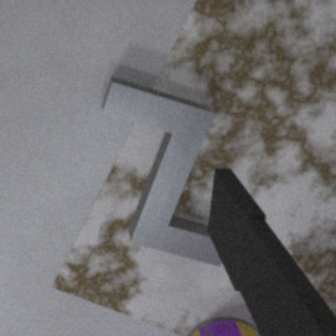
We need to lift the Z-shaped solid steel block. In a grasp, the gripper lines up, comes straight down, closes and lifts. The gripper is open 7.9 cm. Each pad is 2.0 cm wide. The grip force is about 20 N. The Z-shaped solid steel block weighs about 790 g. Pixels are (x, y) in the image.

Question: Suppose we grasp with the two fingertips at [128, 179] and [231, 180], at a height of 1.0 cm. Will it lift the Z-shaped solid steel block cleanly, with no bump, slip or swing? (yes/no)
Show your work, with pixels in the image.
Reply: Way in: clear.
The fingers overlap it by 0.9 cm from their tips.
Width at the pads: 2.7 cm
Once gripped, the pads press on it about 5° from head-on.
Weight: about 790 g
Center of mass: [168, 175], 0.3 cm horizontally from the middle of where it's gripped
The pads can hold that.
Answer: yes
